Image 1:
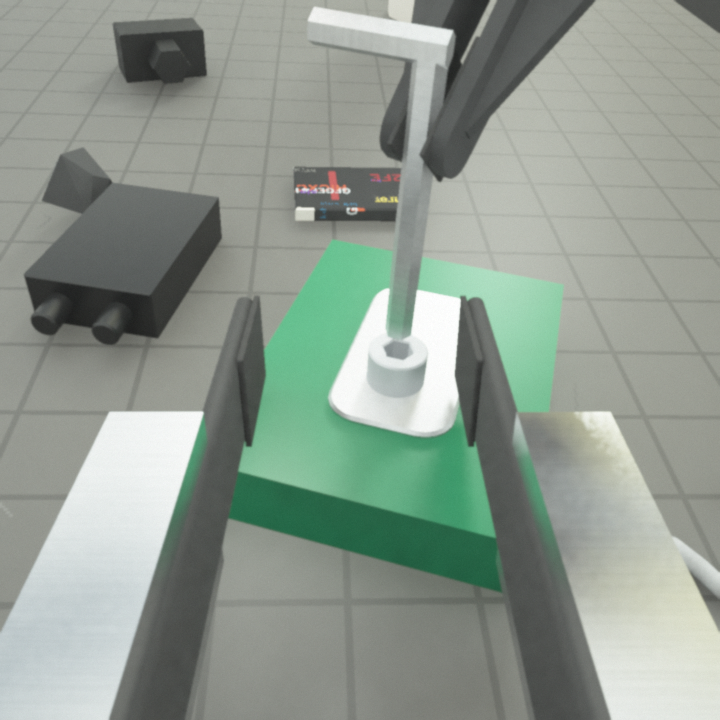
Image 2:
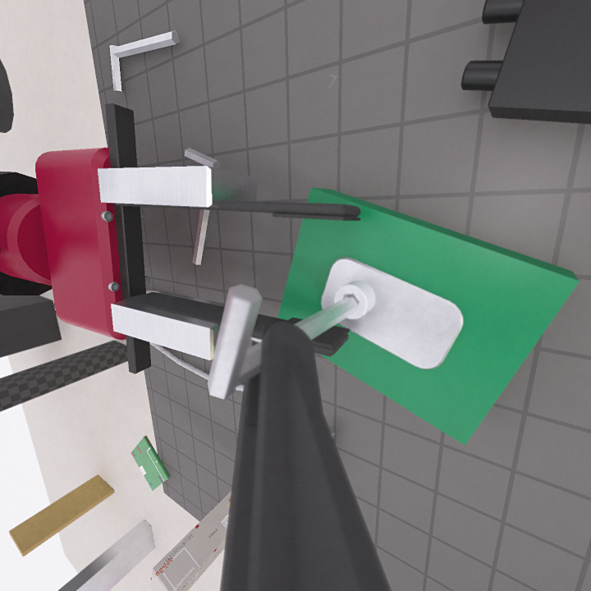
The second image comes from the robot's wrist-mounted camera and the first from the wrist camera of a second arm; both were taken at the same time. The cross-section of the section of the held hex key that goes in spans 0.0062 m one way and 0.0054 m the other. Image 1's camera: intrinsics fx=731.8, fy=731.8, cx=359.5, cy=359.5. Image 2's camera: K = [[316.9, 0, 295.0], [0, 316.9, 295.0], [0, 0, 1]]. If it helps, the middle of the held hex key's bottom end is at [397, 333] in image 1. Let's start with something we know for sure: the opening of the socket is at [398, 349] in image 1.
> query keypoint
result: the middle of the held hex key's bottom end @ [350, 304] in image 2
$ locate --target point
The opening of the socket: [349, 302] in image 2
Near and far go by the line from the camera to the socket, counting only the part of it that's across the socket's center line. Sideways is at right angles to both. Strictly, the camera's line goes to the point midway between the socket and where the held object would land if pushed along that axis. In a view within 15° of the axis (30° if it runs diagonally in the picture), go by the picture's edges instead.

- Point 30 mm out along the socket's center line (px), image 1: [412, 229]
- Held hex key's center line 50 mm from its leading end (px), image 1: [424, 110]
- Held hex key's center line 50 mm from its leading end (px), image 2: [257, 358]
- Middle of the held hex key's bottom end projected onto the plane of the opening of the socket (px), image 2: [354, 302]
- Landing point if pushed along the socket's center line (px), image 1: [396, 343]
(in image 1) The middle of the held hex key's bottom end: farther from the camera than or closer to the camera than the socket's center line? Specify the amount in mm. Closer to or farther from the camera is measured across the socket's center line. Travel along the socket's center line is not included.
Farther, 1.8 mm
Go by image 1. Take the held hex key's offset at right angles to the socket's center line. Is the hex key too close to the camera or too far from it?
Too far
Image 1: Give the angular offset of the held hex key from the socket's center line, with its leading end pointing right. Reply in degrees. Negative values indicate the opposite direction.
0
